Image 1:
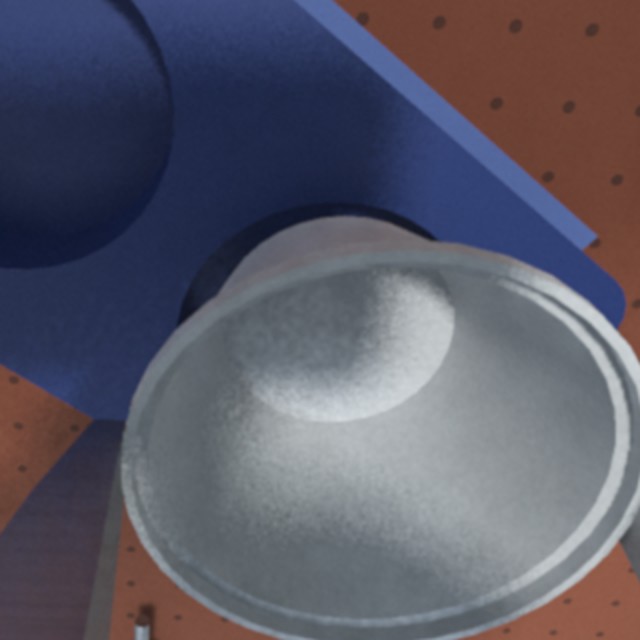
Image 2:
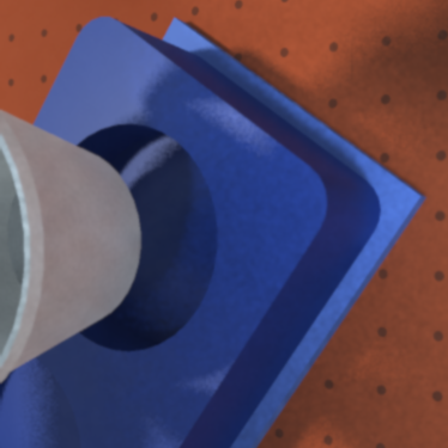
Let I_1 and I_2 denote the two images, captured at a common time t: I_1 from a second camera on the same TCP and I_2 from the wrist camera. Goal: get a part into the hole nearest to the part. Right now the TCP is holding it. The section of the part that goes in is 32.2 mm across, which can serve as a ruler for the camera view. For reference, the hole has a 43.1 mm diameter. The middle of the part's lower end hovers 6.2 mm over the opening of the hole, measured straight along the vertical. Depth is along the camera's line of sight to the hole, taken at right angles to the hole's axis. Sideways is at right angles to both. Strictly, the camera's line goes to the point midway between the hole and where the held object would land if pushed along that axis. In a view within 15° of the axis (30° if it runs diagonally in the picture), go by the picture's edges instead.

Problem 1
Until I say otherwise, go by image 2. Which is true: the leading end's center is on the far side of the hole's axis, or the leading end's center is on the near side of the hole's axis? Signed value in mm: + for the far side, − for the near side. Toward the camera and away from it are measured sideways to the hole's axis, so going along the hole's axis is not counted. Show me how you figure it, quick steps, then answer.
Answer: Image 2: leading end at (71, 237), hole at (122, 237)
Image 1: leading end at (335, 328), hole at (322, 340)
Let g be the gap along the axis, d the offset away from image 2's camera, and s the offset downward in image 2
s ≈ 0.1 mm
In image 2 it looks 8.6 mm out along the axis: 0.7 g + 0.72 d = 8.6
In image 1 it looks -1.1 mm out along the axis: 0.56 g - 0.77 d - 0.3 s = -1.1
Solving: g = 6.2 mm, d = 5.9 mm
So: 5.9
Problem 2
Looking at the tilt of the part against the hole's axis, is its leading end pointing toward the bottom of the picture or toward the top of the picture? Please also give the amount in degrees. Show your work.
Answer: Leading end at (71, 237)
10 mm back along its center line: (21, 239)
If it were straight, that would be at (21, 236)
The difference has a component of 2.4 px toward the bottom of the picture
At about 5.94 px/mm, that's 2.4 / 5.94 = 0.4 mm
Its rear end leans asin(0.4 / 10) = 2° that way, so its leading end points toward the top of the picture
So: up, 2 degrees
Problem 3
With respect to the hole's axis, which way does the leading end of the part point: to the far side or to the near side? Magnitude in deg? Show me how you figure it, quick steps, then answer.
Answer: Leading end at (71, 237)
10 mm back along its center line: (21, 239)
If it were straight, that would be at (21, 236)
The difference has a component of 0.0 px to the near side
At about 4.29 px/mm, that's 0.0 / 4.29 = 0.0 mm
Its rear end leans asin(0.0 / 10) = 0° that way
So: 0 degrees
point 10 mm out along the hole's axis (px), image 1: (335, 380)
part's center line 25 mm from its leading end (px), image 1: (371, 459)
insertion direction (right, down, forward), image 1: [0.01, -0.45, 0.89]
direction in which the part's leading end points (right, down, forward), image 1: [0.05, -0.45, 0.89]
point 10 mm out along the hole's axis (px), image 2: (78, 237)
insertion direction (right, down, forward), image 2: [0.36, 0.00, 0.93]
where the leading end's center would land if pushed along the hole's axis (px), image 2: (98, 237)
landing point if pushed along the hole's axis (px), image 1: (327, 304)
